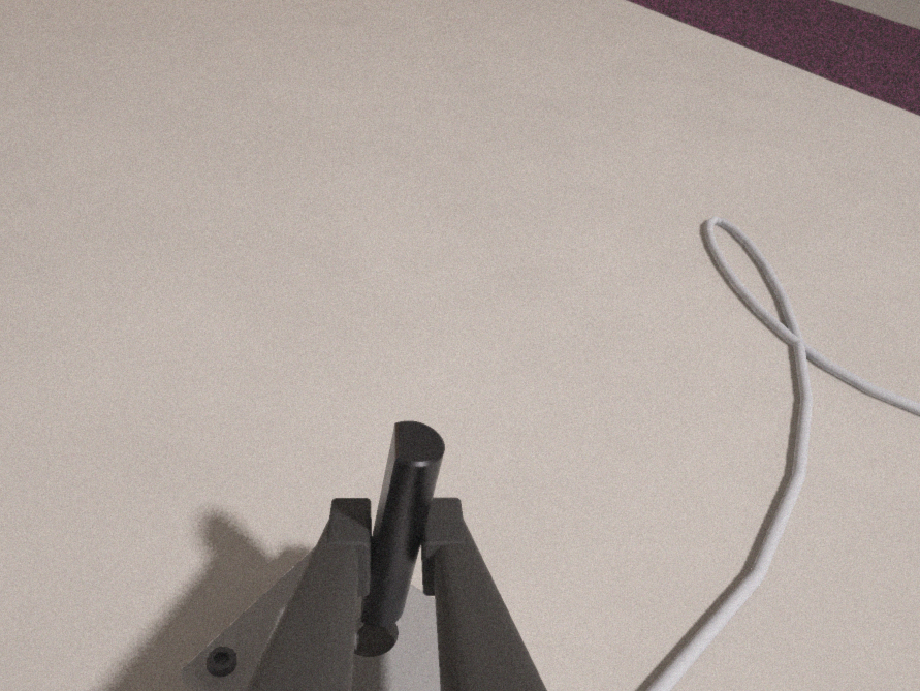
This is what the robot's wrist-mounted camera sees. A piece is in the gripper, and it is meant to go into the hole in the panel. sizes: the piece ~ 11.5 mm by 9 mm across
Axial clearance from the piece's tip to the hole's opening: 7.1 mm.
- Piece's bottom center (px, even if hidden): (376, 605)
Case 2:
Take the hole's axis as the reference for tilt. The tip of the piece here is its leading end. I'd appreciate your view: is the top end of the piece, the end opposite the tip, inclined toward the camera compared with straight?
Yes
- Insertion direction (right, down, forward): [-0.12, 0.80, 0.59]
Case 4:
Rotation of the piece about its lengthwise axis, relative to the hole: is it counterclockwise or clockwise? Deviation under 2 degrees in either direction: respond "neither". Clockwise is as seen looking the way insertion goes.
Counterclockwise
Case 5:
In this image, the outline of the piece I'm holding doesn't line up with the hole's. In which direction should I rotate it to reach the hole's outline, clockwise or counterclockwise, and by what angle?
Clockwise, 36°.
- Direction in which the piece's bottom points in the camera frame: [-0.17, 0.78, 0.61]
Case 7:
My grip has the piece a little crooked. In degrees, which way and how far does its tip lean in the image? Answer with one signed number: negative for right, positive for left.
3°
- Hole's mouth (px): (368, 631)
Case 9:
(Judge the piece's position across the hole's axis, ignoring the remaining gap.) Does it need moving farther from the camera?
No.
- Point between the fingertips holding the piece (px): (396, 522)
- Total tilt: 3 degrees
